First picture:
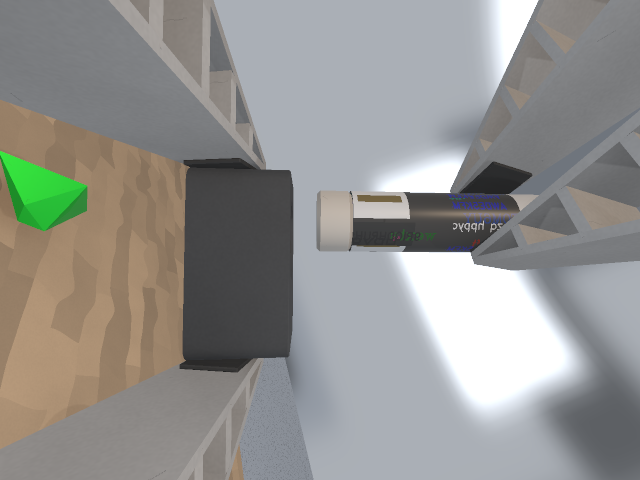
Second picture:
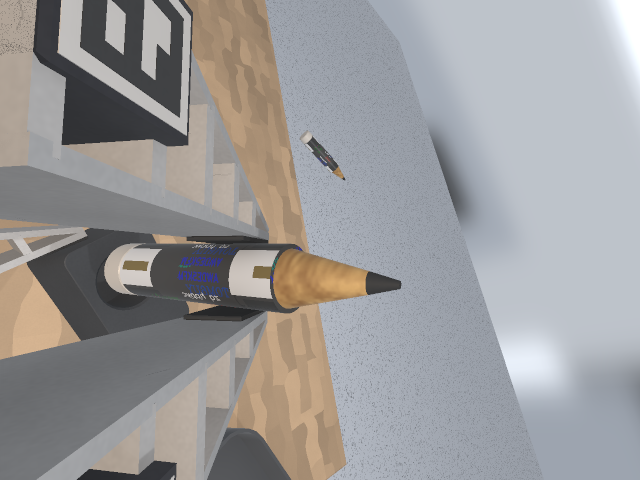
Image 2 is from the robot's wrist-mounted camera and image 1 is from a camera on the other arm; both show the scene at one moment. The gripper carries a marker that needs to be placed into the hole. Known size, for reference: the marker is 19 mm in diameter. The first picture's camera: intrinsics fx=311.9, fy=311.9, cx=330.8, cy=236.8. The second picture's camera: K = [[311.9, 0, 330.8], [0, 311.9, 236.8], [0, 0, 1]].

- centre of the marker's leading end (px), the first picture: [316, 221]
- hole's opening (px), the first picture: [291, 240]
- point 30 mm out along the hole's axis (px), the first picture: [384, 241]
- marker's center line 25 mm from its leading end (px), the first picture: [395, 222]
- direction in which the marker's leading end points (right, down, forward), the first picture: [-1.00, -0.01, -0.06]
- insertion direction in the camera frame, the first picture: [-1.00, -0.01, -0.09]
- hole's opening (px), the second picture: [129, 278]
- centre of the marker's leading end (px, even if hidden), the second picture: [130, 268]
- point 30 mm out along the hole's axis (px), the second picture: [181, 281]
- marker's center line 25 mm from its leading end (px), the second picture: [173, 271]
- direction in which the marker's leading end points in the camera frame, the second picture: [-0.89, 0.01, 0.45]
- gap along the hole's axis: 7.8 mm
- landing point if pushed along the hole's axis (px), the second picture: [117, 268]
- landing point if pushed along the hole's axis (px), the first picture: [291, 220]

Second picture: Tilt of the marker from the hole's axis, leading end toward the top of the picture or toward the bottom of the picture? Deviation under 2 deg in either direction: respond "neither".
neither

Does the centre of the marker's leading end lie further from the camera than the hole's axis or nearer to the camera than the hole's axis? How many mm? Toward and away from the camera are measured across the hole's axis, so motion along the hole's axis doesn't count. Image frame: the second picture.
5.2 mm nearer

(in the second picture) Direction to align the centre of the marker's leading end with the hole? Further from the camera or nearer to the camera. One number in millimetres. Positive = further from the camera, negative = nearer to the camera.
5.2

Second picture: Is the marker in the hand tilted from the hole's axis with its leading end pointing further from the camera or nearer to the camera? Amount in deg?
1 deg further

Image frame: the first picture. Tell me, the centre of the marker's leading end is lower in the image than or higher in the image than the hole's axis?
higher

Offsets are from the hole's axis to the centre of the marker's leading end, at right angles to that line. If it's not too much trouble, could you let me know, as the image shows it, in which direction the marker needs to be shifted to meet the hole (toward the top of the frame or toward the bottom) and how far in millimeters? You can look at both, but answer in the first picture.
Toward the bottom of the frame, 6.3 mm
